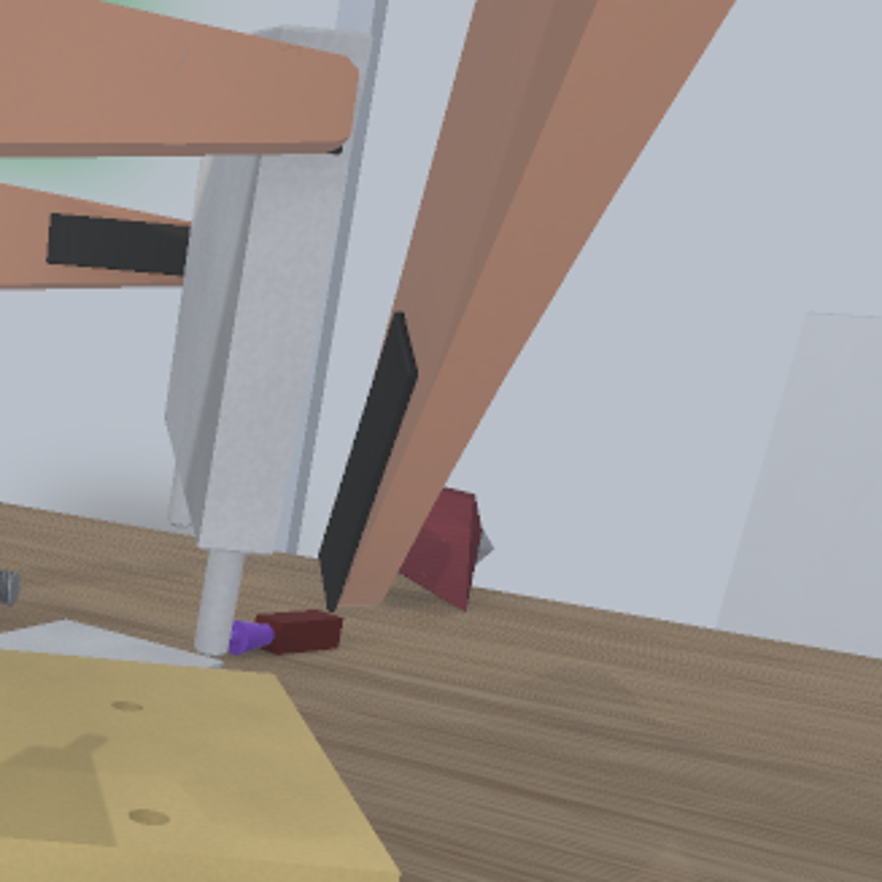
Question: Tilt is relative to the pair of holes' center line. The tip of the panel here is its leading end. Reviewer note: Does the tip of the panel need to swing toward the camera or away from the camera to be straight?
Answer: The tip needs to swing 9.7° toward the camera.
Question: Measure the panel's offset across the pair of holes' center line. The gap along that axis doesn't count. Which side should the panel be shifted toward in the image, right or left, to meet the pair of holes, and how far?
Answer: Left, 4.7 mm
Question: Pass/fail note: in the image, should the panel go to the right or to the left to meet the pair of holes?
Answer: To the left
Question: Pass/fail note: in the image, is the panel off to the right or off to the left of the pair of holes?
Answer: Off to the right
